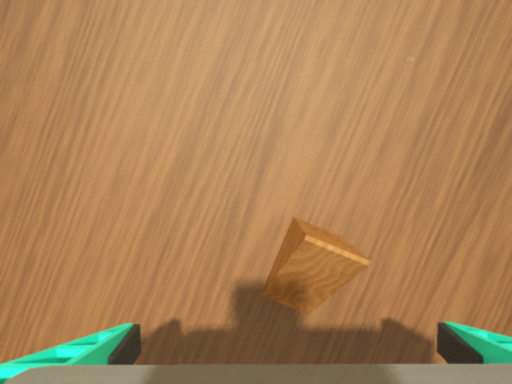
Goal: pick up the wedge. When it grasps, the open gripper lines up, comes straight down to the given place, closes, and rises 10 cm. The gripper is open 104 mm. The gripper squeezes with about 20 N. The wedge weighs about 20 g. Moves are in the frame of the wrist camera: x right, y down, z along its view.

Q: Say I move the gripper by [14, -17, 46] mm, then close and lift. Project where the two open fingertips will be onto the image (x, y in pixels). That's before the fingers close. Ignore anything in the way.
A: [202, 263] and [415, 262]

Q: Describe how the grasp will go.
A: It's held firmly, and lifts cleanly.
